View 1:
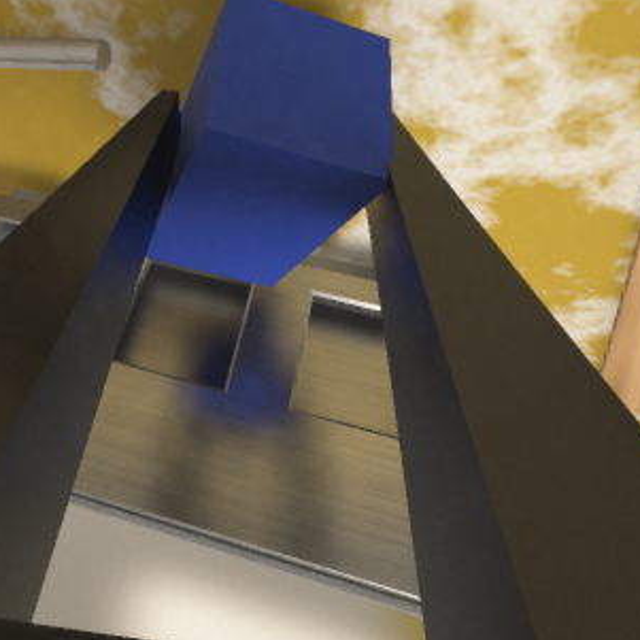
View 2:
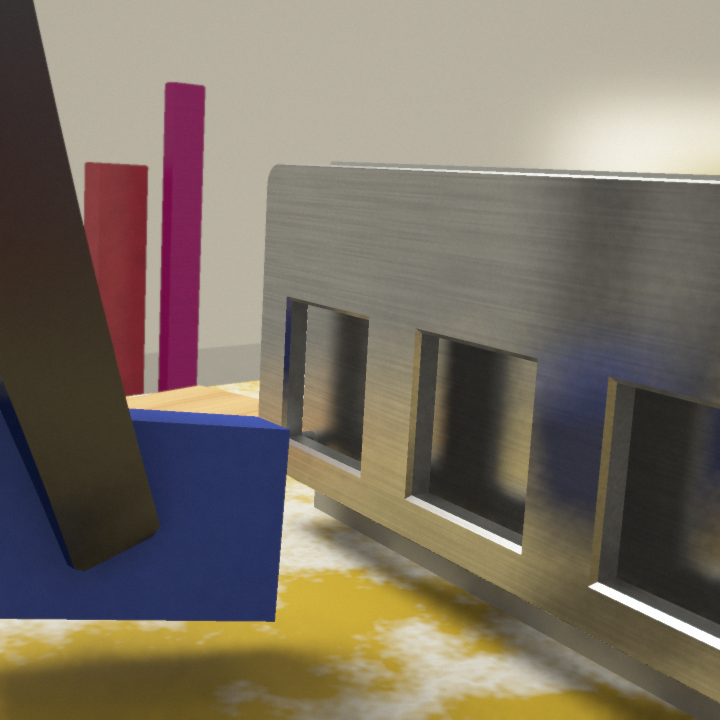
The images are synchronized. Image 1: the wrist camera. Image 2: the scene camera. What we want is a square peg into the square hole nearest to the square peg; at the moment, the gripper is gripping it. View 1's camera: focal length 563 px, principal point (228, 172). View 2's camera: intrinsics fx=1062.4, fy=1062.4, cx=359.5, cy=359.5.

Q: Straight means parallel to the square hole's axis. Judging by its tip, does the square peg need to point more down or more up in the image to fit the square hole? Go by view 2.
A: up

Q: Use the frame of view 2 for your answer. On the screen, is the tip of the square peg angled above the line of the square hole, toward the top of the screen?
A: No

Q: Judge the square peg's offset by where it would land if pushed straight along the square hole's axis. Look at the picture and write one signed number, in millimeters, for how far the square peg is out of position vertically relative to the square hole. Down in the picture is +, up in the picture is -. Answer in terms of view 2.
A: +9.3 mm

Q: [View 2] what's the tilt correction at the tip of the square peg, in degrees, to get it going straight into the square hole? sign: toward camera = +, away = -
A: -17°

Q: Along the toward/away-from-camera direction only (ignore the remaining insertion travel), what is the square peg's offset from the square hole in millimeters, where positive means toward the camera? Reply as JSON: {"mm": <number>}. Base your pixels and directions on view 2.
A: {"mm": -11.5}

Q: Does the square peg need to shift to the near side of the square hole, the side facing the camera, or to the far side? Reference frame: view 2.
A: near
